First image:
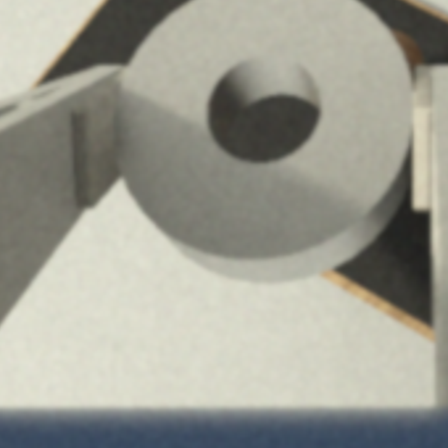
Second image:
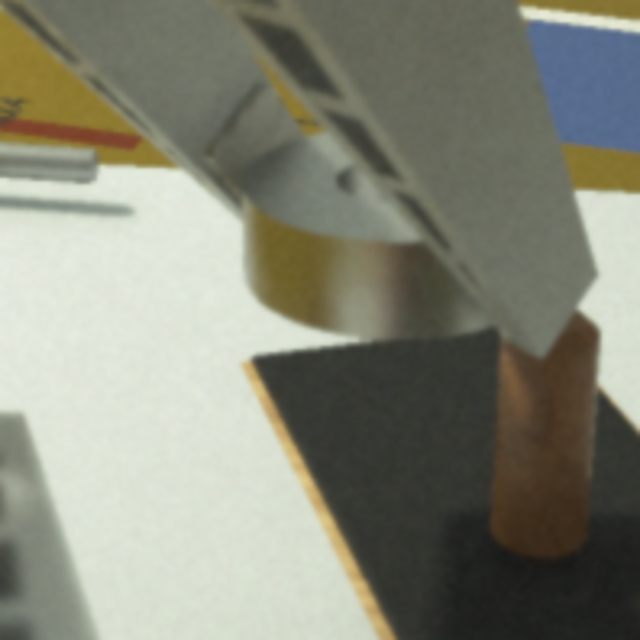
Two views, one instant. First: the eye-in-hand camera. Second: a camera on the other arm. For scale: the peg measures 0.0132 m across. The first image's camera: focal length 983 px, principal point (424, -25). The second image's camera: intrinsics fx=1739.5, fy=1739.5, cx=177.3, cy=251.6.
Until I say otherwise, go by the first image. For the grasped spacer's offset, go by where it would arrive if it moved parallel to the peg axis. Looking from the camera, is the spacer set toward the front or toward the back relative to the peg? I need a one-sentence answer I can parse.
It is set toward the front.
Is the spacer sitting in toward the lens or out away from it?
in
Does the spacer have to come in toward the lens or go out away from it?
out
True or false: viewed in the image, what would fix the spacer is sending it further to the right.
True
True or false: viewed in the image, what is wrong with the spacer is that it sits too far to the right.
False
